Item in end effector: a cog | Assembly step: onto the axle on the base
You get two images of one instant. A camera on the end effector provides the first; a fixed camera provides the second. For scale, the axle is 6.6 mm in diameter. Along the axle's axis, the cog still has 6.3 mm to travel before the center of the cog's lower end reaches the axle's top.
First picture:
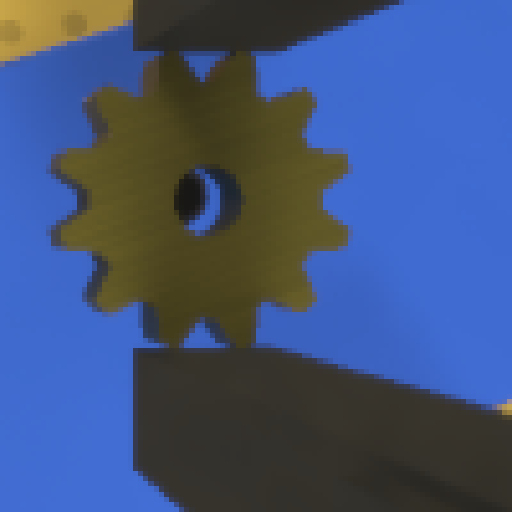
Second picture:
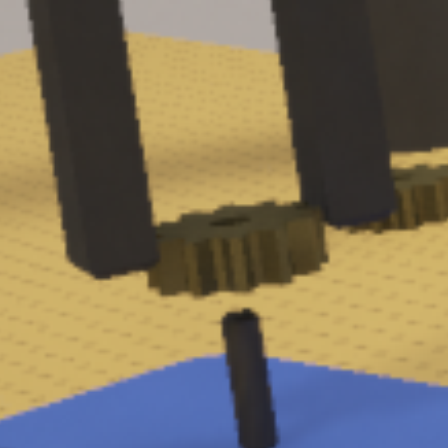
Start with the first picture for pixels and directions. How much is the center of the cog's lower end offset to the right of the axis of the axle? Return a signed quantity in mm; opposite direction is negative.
-1
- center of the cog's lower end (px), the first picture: x=188, y=201
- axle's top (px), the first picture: x=181, y=195
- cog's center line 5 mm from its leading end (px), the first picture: x=199, y=200
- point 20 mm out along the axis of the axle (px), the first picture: x=225, y=190
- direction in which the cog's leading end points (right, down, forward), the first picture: [-0.19, -0.02, 0.98]
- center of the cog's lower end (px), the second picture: x=238, y=275
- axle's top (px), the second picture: x=239, y=312
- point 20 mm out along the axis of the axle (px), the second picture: x=220, y=194
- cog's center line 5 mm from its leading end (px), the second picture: x=234, y=245
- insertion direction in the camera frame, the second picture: [0.15, 0.99, 0.06]
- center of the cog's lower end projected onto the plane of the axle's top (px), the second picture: x=244, y=312
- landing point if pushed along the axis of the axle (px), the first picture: x=175, y=202
